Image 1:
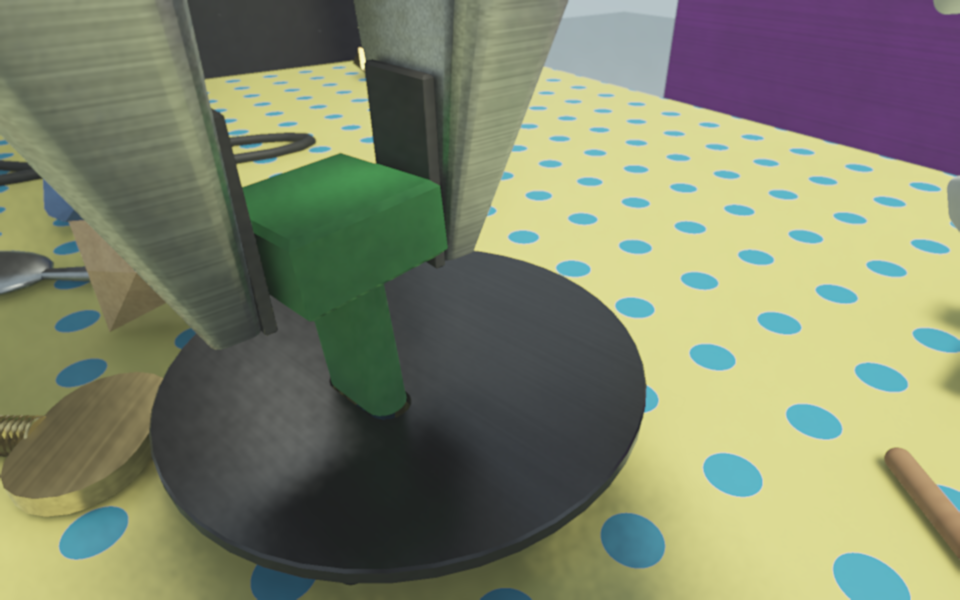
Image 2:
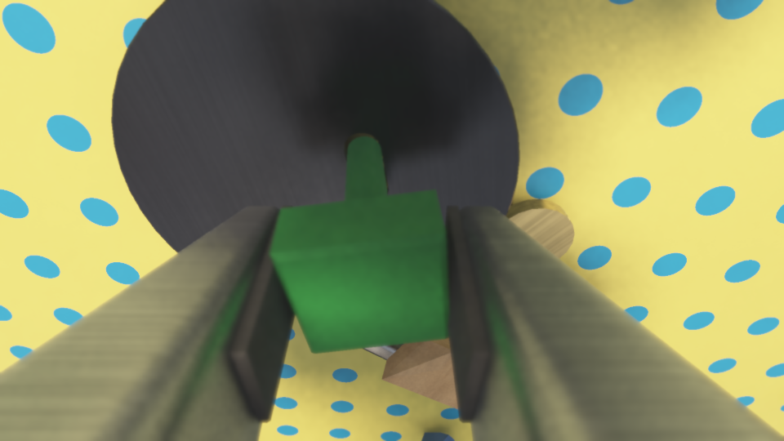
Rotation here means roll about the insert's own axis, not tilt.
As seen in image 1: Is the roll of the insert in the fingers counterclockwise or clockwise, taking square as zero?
Counterclockwise
